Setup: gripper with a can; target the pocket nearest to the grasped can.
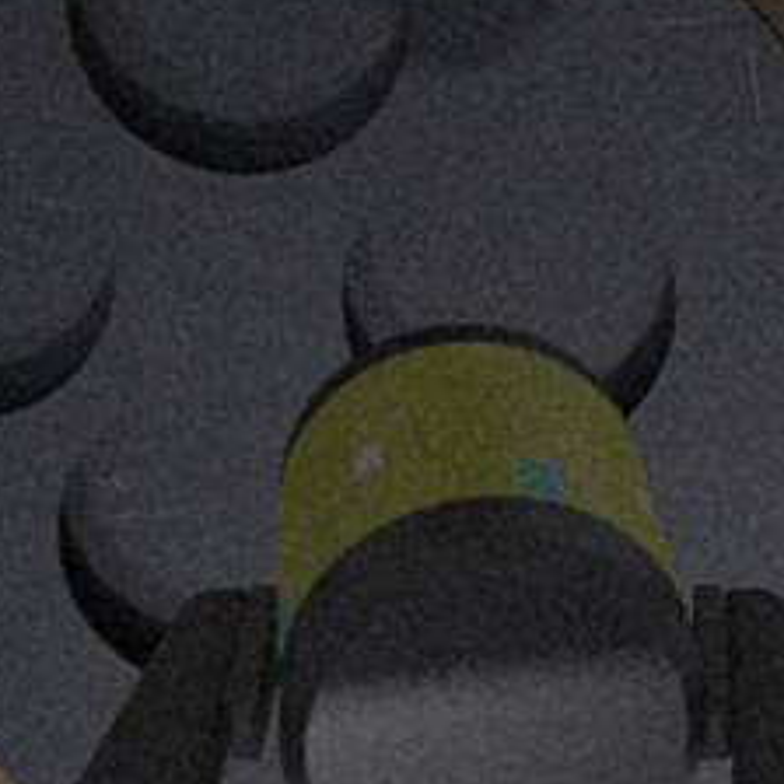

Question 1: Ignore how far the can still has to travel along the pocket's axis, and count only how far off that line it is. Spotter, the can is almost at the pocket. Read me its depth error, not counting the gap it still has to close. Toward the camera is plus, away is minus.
+3.3 mm

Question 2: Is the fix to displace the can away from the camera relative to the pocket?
Yes

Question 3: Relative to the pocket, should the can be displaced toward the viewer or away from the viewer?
Away from the viewer

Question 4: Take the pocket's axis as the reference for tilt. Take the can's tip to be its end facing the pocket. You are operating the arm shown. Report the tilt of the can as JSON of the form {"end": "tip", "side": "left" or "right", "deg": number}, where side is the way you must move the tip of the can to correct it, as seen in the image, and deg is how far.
{"end": "tip", "side": "right", "deg": 9}

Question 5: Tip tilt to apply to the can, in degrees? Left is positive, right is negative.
-9°

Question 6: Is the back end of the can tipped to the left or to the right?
right

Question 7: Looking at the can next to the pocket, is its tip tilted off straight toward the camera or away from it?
Its tip is tilted off toward the camera.

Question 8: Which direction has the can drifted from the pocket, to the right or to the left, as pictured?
It has drifted to the left.

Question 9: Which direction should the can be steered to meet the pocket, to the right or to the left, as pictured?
It should be steered to the right.

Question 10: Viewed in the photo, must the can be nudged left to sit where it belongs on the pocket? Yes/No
No
